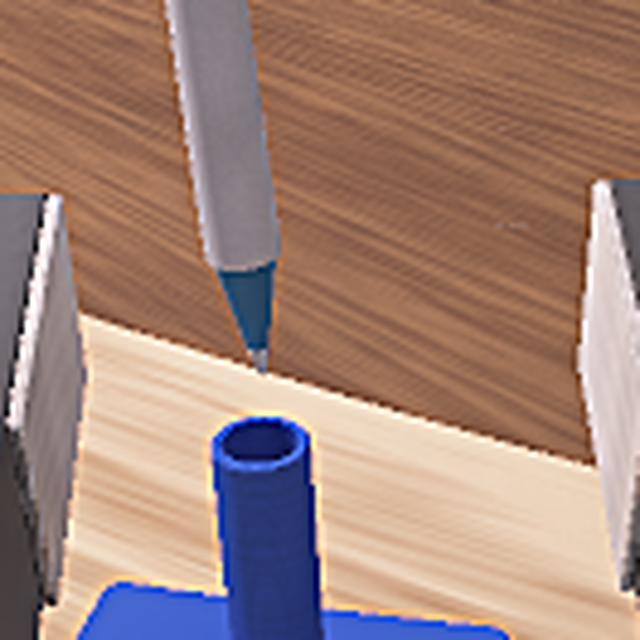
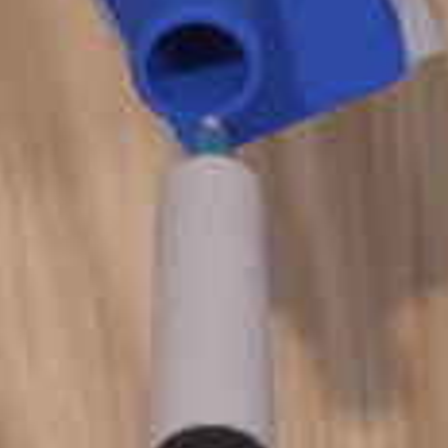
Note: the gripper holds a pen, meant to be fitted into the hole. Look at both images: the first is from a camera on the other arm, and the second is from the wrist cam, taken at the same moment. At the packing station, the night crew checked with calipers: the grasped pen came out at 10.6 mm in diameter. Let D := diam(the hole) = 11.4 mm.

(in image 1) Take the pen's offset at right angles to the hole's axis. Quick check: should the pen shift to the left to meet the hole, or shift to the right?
It should shift to the left.
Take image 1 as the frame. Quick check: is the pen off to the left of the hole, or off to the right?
It's off to the right.
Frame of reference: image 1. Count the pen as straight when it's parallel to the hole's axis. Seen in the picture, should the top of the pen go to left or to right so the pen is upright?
right
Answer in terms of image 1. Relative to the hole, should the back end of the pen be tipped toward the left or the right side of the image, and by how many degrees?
Toward the right side, 4 degrees
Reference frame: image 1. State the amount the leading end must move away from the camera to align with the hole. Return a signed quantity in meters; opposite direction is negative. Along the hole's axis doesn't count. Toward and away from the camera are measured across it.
-0.001
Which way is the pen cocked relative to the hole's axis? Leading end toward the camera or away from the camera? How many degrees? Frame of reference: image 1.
2° toward
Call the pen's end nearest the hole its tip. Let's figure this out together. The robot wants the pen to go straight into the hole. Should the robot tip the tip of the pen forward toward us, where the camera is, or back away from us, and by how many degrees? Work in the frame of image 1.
Back away from us, 2 degrees.
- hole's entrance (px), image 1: (260, 441)
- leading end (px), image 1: (262, 374)
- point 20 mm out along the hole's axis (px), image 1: (250, 324)
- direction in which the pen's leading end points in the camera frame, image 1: [0.11, 0.95, 0.29]
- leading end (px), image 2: (210, 119)
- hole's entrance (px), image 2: (197, 68)
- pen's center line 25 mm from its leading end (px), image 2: (210, 229)
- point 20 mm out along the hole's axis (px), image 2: (199, 160)
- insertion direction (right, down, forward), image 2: [-0.02, -0.51, 0.86]
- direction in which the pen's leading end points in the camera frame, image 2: [-0.01, -0.45, 0.89]
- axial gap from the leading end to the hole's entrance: 0.011 m
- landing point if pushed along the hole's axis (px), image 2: (208, 70)
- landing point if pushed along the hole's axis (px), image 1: (267, 438)
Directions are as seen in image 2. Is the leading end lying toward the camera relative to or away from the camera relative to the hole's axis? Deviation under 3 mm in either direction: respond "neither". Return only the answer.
neither
